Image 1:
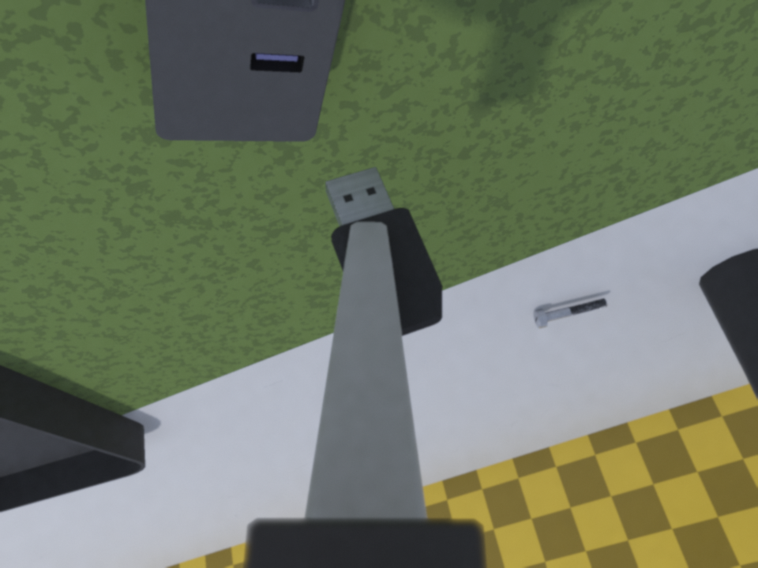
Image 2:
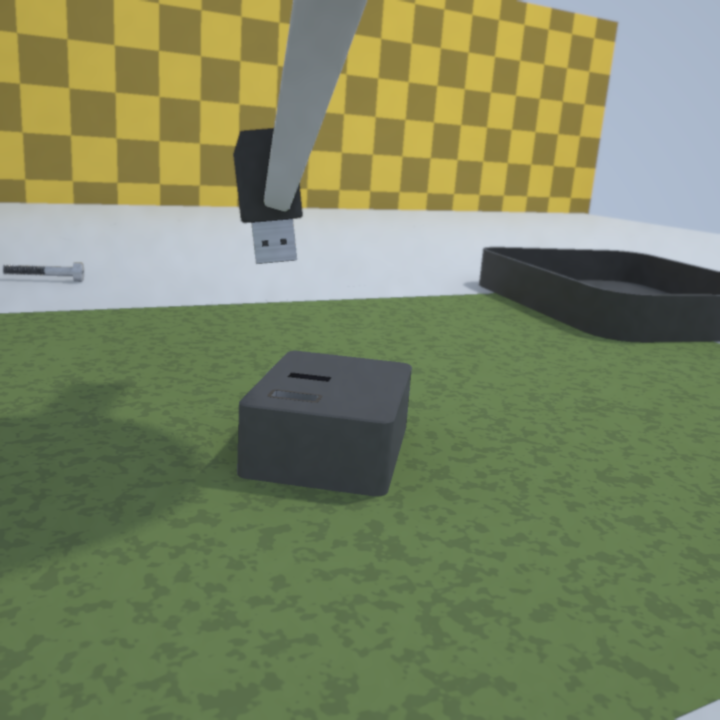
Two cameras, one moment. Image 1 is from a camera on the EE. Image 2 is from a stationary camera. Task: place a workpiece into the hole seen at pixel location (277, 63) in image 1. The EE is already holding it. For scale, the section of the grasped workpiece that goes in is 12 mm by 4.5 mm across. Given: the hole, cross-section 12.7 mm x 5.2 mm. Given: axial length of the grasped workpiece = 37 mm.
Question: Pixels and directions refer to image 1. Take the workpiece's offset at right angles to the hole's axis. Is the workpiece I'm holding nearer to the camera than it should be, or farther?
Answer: It's farther than it should be.
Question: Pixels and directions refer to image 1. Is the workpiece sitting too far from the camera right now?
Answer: Yes
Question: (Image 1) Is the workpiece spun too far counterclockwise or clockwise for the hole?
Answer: Counterclockwise
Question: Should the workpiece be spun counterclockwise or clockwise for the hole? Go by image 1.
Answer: Clockwise
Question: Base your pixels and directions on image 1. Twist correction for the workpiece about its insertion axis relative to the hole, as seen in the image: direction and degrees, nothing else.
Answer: clockwise 13.2°
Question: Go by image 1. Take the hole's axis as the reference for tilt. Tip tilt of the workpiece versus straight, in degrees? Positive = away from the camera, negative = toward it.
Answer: -8.5°
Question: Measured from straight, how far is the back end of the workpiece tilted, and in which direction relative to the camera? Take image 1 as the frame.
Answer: 8.5°, away from the camera
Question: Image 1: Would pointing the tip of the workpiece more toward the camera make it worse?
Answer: Yes
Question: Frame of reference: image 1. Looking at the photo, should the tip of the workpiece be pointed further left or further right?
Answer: It should be pointed further right.
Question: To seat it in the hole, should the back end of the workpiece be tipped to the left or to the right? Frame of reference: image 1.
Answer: left
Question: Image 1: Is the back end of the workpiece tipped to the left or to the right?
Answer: right
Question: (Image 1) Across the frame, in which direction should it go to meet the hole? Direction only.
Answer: left
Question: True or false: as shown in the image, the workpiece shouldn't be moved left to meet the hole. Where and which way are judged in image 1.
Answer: False
